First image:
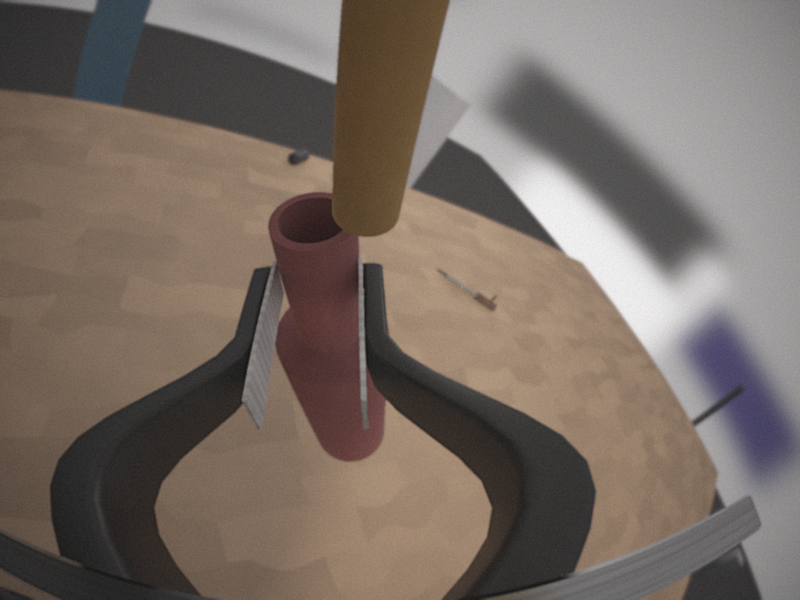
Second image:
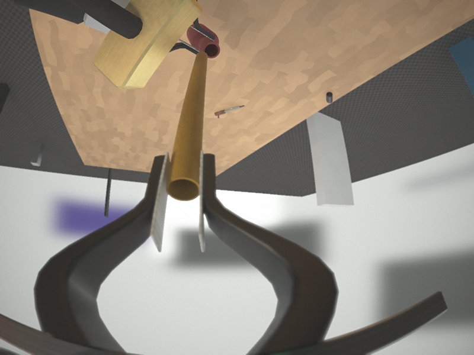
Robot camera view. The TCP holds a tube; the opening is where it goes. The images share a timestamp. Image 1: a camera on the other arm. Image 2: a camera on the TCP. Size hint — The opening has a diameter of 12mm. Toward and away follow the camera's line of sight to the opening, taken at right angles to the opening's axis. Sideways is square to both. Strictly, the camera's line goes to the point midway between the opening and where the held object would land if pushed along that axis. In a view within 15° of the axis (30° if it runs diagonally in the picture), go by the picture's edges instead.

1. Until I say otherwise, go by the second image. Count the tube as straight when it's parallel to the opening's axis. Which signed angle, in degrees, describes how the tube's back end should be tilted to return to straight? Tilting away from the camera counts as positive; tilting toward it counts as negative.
+7°
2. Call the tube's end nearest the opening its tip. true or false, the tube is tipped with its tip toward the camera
false
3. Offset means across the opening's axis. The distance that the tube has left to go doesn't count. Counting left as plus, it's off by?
10.1 mm
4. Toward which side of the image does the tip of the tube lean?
Right
